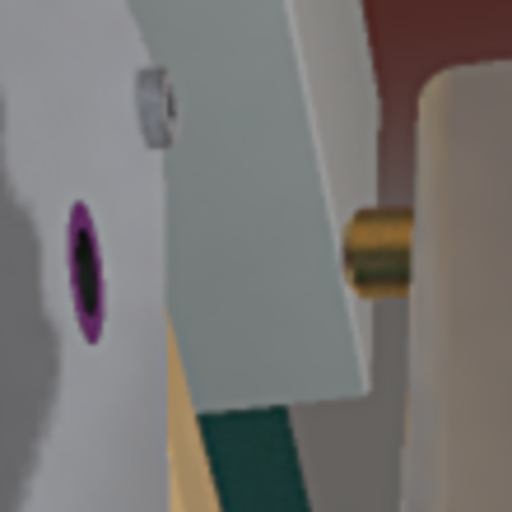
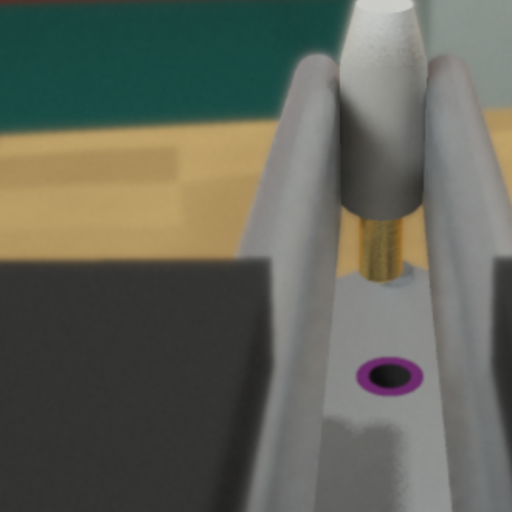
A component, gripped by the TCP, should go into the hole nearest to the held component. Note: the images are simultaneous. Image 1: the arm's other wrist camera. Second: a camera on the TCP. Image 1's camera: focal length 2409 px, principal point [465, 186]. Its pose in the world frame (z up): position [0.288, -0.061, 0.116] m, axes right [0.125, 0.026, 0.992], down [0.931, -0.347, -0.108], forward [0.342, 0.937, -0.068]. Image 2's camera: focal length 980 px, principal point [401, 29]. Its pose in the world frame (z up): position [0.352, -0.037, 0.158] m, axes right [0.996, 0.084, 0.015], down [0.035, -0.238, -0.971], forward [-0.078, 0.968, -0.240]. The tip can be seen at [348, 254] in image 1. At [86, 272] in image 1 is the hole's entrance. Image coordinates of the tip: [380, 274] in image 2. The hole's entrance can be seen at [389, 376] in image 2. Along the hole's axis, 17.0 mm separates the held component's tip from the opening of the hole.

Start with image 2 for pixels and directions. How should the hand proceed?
Tilt the component's back end 8 deg away from the viewer, pivoting on its tip. Shift the component 1.4 mm to the right and 4.2 mm away from the viewer. Then slide it straight in.
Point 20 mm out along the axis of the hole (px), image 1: [403, 238]
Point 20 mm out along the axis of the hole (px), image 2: [391, 237]
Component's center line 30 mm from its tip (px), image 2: [383, 52]
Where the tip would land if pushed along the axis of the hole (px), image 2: [378, 394]
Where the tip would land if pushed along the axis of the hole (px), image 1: [71, 284]
